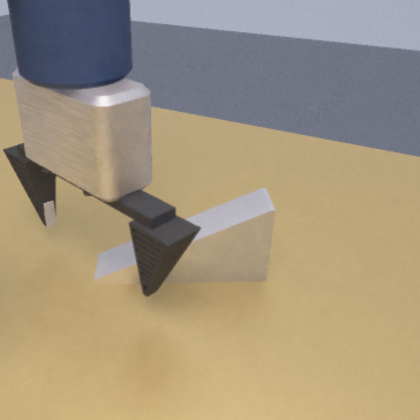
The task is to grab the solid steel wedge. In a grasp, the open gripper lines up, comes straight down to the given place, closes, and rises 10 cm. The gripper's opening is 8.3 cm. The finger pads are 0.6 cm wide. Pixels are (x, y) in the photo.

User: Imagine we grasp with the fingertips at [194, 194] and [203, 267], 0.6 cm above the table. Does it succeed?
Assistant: No
